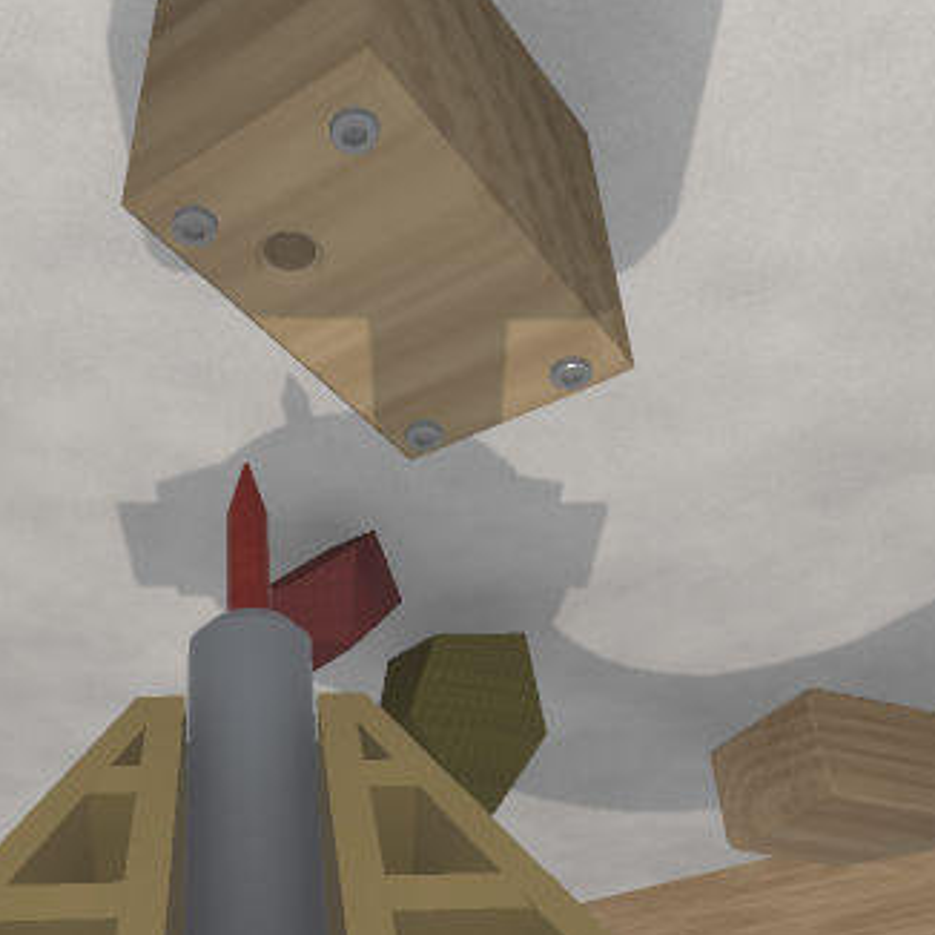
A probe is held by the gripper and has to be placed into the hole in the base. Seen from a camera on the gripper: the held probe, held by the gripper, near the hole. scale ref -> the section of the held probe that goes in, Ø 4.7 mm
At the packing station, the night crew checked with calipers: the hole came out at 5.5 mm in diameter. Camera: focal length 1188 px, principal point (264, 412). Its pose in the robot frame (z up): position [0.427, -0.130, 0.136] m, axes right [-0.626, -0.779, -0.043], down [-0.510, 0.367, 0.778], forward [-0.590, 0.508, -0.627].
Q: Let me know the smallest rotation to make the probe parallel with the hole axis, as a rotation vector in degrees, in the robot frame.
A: [-3, 3, 0]

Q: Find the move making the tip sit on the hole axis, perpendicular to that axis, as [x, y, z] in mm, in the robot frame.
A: [18.0, -20.2, 0.0]

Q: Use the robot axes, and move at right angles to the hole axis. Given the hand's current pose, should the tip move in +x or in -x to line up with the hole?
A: +x

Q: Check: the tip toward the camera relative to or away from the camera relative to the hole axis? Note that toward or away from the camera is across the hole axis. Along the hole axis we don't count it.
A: away

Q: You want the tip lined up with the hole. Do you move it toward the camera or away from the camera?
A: toward

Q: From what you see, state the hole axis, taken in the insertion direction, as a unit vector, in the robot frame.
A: [0.00, 0.00, -1.00]

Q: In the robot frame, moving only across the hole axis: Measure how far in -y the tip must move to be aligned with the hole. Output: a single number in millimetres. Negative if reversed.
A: 20

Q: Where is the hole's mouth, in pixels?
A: (289, 258)

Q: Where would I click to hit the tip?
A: (246, 464)

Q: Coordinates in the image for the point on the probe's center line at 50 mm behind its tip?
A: (254, 902)

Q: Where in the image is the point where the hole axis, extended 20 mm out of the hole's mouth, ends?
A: (283, 405)

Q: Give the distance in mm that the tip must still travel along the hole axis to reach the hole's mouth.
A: 8 mm

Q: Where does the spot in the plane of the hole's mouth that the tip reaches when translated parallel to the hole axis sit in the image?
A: (249, 415)

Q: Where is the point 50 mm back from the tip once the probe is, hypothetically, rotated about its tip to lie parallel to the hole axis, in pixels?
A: (218, 900)
